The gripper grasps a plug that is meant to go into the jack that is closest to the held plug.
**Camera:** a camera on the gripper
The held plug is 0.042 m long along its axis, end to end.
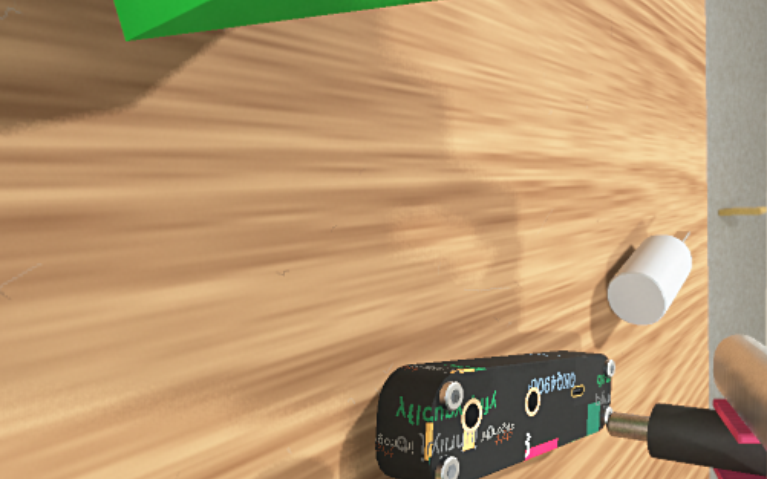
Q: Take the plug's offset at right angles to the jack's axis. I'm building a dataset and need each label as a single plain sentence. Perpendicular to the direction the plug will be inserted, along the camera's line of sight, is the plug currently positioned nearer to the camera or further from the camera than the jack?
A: It is positioned further from the camera.

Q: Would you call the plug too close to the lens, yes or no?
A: No

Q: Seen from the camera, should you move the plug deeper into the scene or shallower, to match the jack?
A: Shallower

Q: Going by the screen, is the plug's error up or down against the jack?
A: The error is up on the screen.

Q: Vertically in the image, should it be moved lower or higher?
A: Lower

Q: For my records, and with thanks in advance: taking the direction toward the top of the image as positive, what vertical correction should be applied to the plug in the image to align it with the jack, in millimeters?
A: -3 mm
